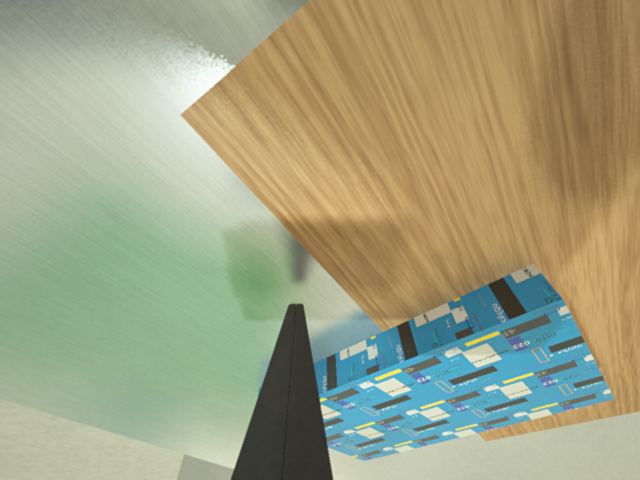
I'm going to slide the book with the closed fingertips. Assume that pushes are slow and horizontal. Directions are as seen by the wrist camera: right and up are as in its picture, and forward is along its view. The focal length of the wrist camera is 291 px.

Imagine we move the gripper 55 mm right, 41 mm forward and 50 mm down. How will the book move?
It slides along with almost no turn.

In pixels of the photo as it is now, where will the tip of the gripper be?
(392, 375)

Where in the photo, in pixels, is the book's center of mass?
(422, 393)

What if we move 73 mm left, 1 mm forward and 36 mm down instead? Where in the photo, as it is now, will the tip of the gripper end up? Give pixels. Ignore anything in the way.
(141, 387)

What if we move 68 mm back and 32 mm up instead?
(273, 242)

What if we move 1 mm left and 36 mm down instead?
(295, 386)

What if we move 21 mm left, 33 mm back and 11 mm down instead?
(229, 364)
